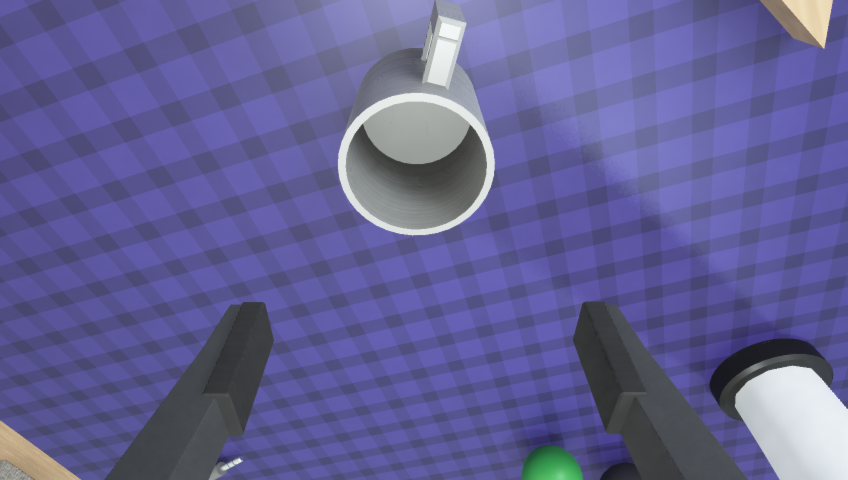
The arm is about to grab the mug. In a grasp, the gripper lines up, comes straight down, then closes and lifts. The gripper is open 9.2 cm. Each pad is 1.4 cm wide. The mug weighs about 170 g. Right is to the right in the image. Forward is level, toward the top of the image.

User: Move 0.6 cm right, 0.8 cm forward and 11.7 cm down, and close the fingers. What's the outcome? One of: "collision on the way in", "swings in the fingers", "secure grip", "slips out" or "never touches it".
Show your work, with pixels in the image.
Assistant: Open fingertips: (339, 140) and (526, 140)
Their height above the table: 5.4 cm
Way in: clear.
The fingers overlap it by 2.3 cm from their tips.
Width at the pads: 7.0 cm
Once gripped, the pads press on it head-on.
Weight: about 170 g
Center of mass: (419, 122), 0.1 cm horizontally from the middle of where it's gripped
The pads can hold that.
Answer: secure grip

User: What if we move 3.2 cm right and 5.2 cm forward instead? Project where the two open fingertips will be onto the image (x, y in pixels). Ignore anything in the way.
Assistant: (366, 163) and (750, 164)

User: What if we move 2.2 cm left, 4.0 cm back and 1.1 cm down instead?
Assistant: (236, 379) and (487, 379)
